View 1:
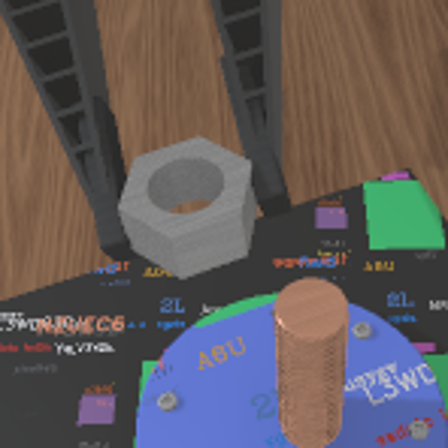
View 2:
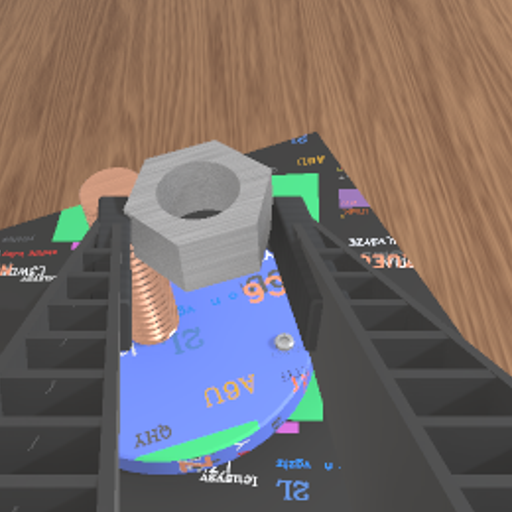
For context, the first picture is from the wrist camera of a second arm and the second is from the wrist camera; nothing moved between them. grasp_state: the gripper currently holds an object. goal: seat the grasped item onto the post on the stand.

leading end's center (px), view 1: (195, 227)
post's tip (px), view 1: (311, 306)
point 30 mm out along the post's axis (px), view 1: (312, 211)
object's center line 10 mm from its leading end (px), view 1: (188, 196)
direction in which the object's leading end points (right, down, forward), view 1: [0.08, 0.63, 0.77]
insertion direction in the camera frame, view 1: [0.03, 0.62, 0.78]
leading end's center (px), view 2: (204, 237)
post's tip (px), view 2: (110, 187)
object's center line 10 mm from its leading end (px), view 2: (199, 202)
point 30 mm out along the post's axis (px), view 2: (76, 80)
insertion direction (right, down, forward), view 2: [0.21, 0.70, 0.68]
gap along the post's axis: 3 mm
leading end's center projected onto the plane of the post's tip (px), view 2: (206, 246)
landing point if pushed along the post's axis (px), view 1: (196, 235)
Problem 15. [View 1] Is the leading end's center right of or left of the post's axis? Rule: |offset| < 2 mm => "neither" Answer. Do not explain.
left
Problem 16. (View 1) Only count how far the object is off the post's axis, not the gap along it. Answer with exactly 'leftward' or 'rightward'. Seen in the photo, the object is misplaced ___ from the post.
leftward
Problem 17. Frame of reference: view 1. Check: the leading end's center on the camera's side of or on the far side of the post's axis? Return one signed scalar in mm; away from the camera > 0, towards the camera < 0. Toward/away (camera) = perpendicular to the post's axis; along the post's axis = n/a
22
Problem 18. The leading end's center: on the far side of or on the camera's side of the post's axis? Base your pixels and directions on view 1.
far side
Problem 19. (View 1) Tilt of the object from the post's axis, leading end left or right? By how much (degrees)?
2.7° right
